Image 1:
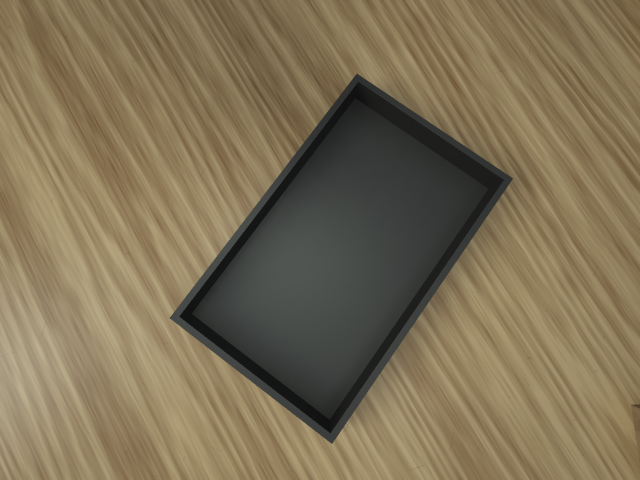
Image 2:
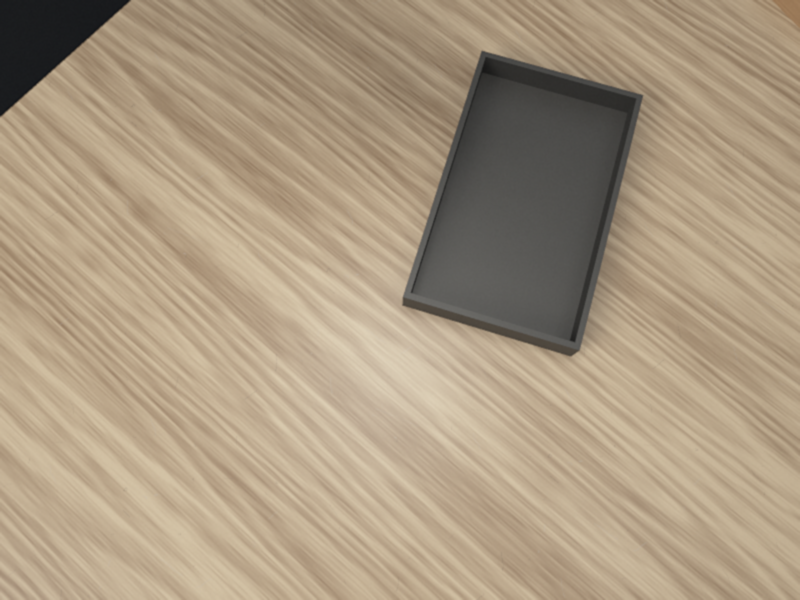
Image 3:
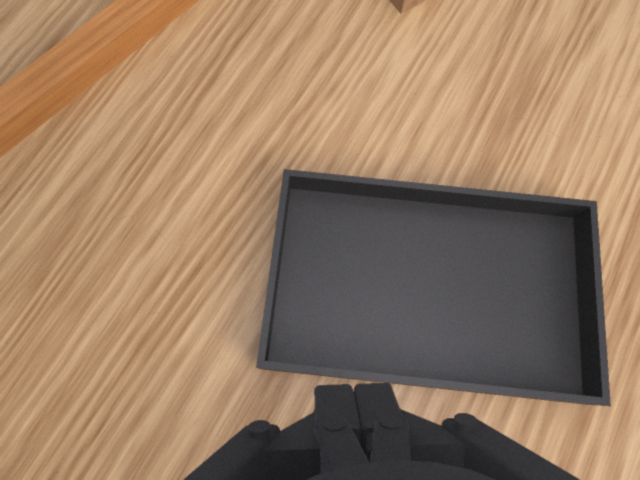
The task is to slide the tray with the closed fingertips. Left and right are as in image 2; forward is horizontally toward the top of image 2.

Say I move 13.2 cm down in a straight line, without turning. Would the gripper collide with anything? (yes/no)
no
